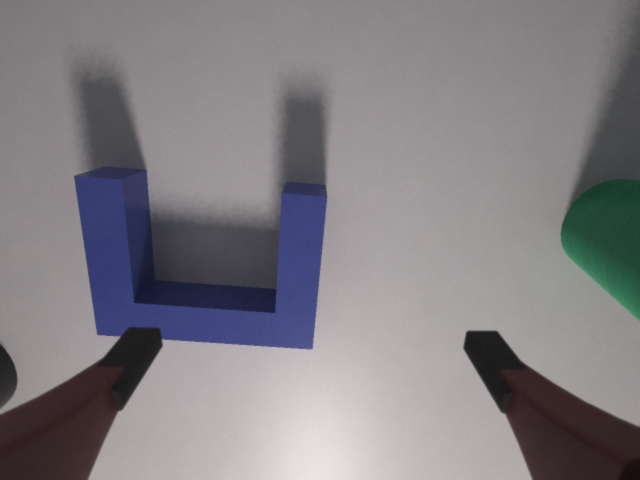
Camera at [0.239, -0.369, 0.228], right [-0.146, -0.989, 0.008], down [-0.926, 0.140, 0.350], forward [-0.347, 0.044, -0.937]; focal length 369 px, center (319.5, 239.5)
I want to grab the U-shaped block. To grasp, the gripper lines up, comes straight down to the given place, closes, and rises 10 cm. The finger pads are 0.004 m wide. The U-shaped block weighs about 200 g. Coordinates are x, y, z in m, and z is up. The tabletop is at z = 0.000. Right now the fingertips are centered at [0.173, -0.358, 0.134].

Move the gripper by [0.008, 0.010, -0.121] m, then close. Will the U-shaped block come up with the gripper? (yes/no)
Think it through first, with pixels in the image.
Open fingertips: [221, 208] and [372, 210]
Their height above the table: 0.013 m
Way in: clear.
The fingers overlap it by 0.018 m from their tips.
Width at the pads: 0.025 m
Once gripped, the pads press on it head-on.
Weight: about 200 g
Center of mass: [211, 276], 0.074 m horizontally from the middle of where it's gripped
The pads can hold that.
Answer: yes

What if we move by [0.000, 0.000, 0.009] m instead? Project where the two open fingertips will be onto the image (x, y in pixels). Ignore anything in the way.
[149, 356] and [476, 359]

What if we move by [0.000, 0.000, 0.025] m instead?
[121, 399] and [502, 402]

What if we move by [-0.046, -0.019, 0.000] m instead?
[256, 442] and [521, 443]

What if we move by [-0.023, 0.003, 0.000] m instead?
[175, 398] and [456, 400]
